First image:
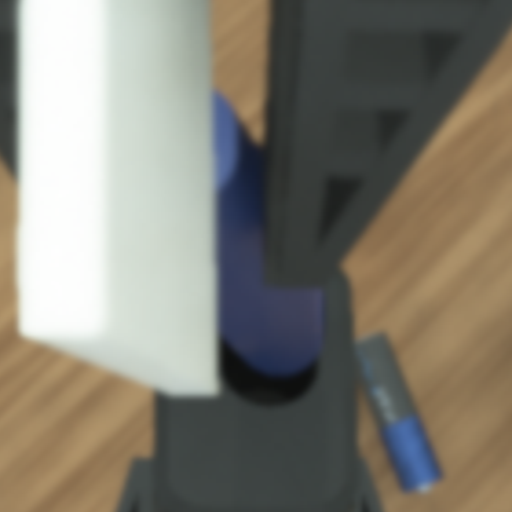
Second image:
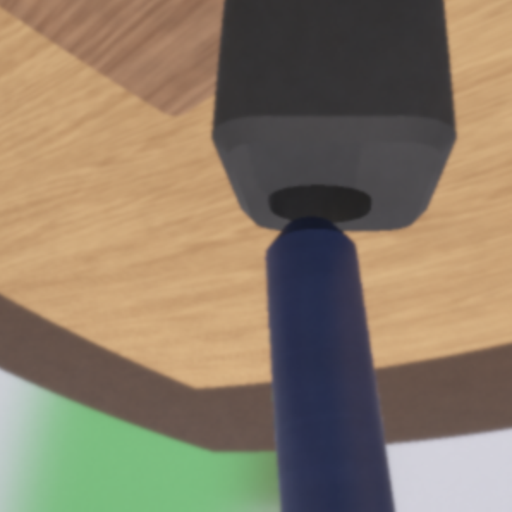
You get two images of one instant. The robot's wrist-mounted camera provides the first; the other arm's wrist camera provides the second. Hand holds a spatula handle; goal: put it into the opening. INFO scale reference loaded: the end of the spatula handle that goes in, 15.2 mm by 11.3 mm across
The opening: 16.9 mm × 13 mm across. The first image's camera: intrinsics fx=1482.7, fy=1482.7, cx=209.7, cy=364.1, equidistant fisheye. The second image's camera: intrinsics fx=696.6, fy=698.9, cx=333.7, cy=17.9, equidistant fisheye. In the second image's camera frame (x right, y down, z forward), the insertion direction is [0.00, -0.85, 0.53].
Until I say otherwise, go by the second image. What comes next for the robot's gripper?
Tilt the spatula handle's tail end 5° left and 20° to the far side, pivoting on its leading end. Shift the spatula handle 0.0013 m right and 0.0024 m to the near side. Then guide it straight in.
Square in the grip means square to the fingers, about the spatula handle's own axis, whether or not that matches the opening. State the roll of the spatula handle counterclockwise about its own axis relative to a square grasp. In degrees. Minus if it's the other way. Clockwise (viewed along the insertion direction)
1
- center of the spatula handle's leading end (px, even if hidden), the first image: (281, 317)
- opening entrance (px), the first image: (269, 345)
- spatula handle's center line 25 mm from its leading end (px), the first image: (269, 293)
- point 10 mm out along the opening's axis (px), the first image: (272, 311)
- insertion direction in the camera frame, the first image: [0.00, 0.40, 0.92]
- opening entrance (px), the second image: (320, 205)
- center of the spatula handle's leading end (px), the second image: (309, 237)
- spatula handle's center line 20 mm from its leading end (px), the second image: (323, 380)
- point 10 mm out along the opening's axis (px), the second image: (319, 283)
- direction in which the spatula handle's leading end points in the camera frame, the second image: [-0.10, -0.61, 0.78]
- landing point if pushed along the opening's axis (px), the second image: (309, 211)
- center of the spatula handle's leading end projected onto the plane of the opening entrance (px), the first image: (279, 329)
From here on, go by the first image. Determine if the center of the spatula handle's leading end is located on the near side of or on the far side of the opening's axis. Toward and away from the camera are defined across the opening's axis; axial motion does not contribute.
far side
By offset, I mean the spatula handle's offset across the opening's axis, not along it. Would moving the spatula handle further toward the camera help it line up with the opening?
Yes
